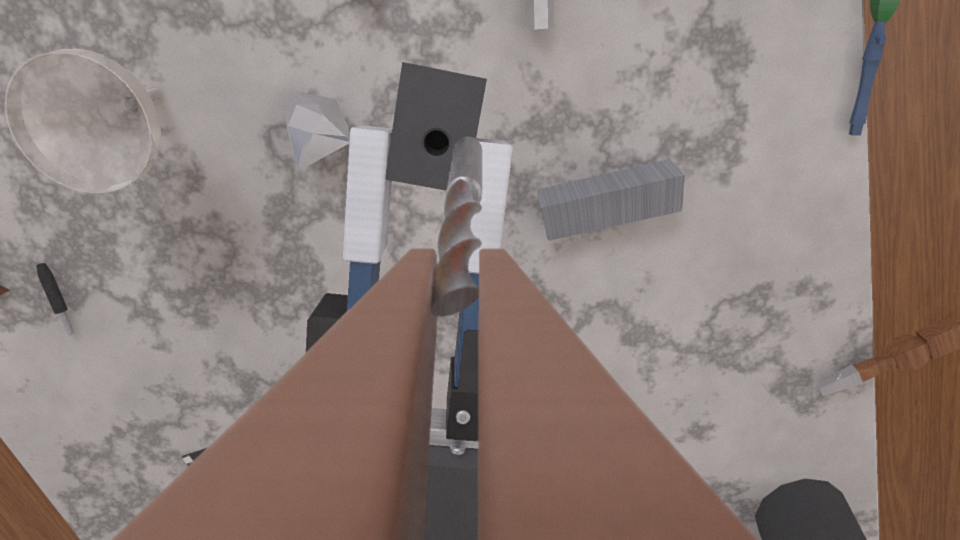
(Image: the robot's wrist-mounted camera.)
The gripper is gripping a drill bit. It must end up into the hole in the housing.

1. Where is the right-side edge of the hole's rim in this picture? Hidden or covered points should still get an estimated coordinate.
x=449, y=143

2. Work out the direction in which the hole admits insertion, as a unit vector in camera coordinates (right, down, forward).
[-0.04, -0.28, 0.96]

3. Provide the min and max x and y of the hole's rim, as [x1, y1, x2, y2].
[423, 130, 449, 156]

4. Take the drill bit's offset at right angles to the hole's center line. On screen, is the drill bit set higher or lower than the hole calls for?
higher

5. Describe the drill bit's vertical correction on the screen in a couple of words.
Move it down

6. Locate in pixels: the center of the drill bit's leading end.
x=468, y=150

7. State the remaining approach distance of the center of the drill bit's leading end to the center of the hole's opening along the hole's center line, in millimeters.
Unclear from nearly end-on: about 14 to 34 mm. A side view would help.

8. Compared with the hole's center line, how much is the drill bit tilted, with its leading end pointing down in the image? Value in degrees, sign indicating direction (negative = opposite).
-8

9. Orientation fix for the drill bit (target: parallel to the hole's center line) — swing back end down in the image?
No

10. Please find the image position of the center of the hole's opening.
x=436, y=143

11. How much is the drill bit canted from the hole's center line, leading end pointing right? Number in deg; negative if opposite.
2

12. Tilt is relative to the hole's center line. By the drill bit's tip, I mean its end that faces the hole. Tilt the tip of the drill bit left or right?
Left

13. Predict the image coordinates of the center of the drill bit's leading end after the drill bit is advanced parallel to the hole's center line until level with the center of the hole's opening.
x=466, y=140

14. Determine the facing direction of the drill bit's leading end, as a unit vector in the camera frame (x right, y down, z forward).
[0.00, -0.41, 0.91]
